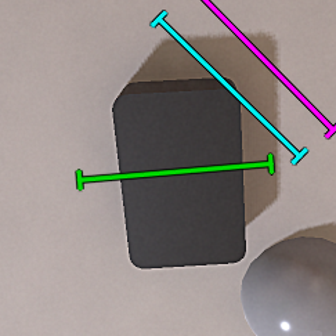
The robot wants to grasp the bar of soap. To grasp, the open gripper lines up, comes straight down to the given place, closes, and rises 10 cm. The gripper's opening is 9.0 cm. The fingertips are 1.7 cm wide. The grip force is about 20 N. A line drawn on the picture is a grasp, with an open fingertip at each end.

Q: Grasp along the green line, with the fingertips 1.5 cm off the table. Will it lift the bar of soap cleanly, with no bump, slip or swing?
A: Yes.
